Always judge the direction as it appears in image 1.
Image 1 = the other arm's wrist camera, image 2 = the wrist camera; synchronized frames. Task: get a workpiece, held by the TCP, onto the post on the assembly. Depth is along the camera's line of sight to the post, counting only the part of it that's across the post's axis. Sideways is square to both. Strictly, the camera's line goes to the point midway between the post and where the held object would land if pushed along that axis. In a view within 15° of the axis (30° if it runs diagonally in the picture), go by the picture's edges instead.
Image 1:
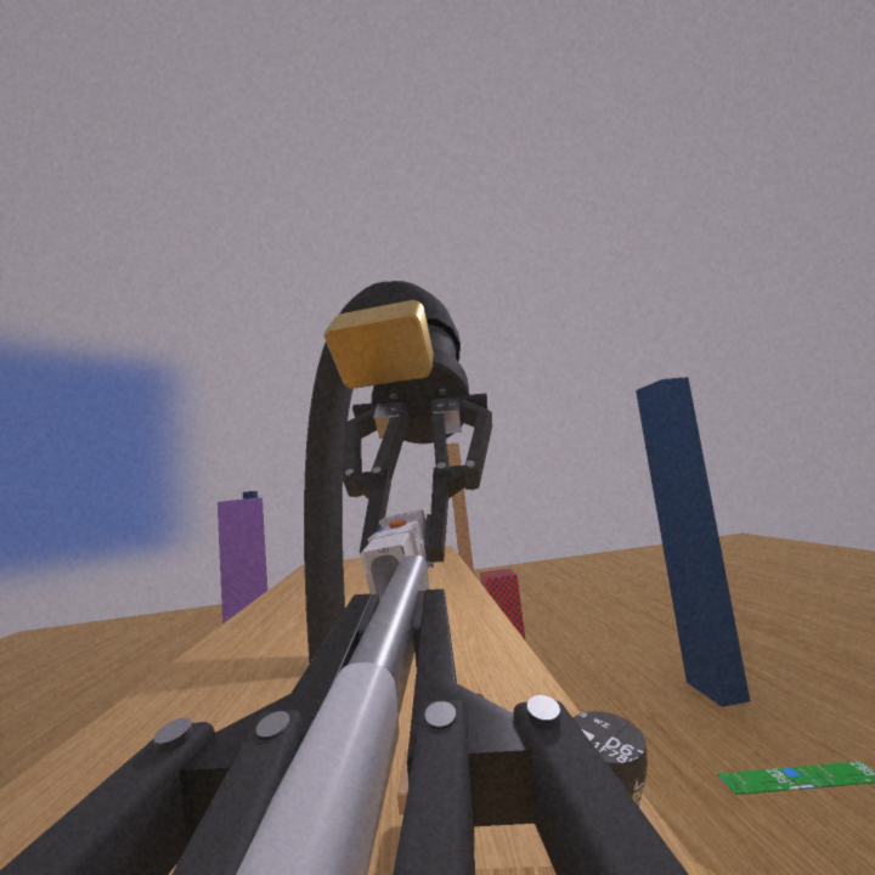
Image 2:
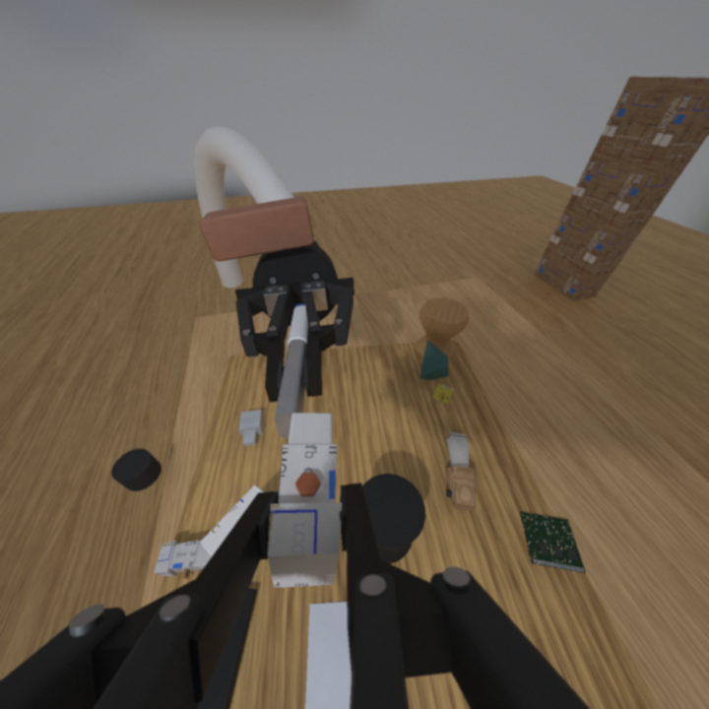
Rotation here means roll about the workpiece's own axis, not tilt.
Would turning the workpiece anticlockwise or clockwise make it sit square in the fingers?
Clockwise
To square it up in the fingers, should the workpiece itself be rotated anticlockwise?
No
